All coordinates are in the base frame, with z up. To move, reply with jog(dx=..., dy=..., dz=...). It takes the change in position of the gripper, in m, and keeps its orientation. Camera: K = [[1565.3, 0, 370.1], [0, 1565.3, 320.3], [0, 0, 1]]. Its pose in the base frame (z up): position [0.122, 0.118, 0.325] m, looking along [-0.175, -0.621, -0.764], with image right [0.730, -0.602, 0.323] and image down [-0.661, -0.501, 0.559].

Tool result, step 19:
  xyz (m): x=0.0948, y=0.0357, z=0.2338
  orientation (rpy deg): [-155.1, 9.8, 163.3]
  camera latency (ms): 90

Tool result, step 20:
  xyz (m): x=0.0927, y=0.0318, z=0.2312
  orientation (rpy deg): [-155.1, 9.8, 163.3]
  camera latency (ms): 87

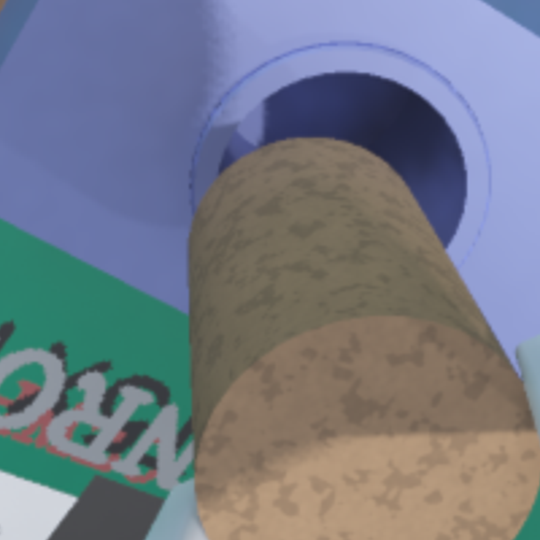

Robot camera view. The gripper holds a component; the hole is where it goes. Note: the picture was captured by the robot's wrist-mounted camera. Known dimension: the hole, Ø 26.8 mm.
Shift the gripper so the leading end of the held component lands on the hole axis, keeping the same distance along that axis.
jog(dx=0.0049, dy=-0.0011, dz=0.0007)
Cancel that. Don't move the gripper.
jog(dx=0.0000, dy=0.0000, dz=0.0000)
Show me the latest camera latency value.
87 ms
